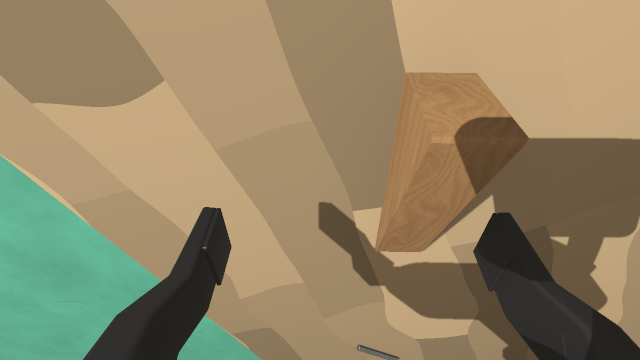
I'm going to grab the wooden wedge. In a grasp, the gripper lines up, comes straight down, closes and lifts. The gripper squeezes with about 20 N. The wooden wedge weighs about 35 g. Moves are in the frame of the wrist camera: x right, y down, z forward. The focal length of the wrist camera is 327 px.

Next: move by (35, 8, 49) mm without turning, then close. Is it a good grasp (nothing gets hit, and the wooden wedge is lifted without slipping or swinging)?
Yes
